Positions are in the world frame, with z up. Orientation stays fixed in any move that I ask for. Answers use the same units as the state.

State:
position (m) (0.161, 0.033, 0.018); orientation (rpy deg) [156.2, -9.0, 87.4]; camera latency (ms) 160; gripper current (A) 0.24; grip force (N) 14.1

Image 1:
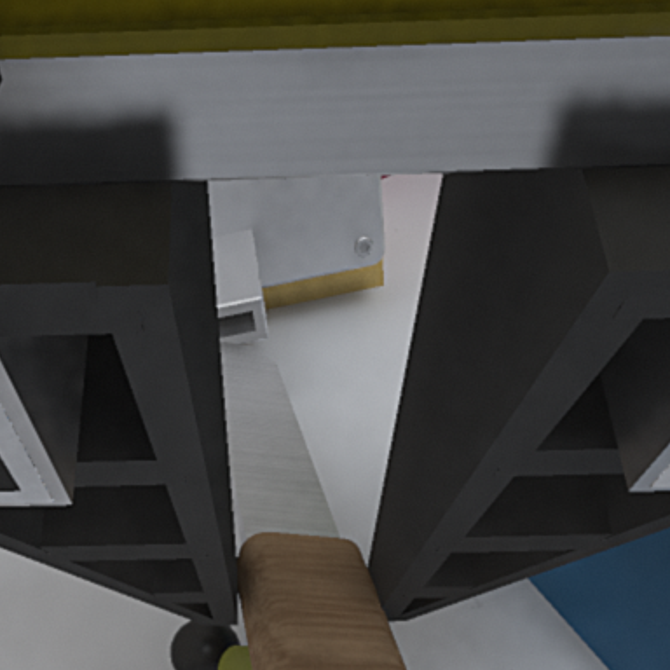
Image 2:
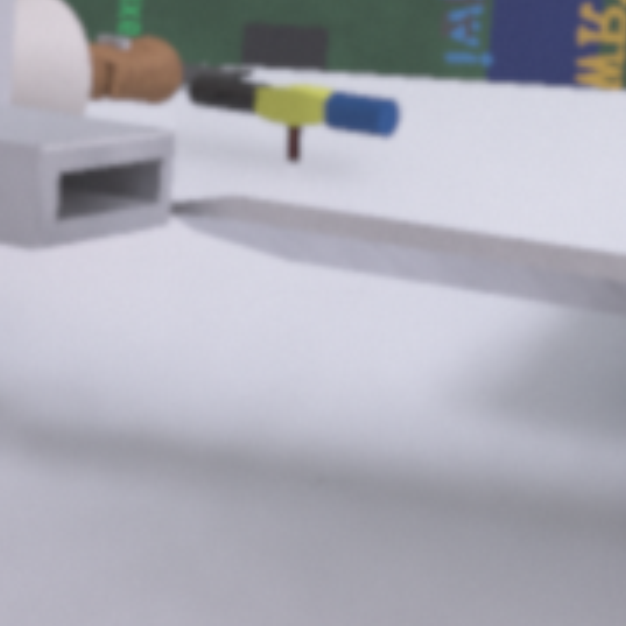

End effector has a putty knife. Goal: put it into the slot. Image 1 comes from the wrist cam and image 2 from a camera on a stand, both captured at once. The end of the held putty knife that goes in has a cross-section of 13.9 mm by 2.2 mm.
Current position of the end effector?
(0.161, 0.033, 0.018)

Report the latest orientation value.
[156.2, -9.0, 87.4]
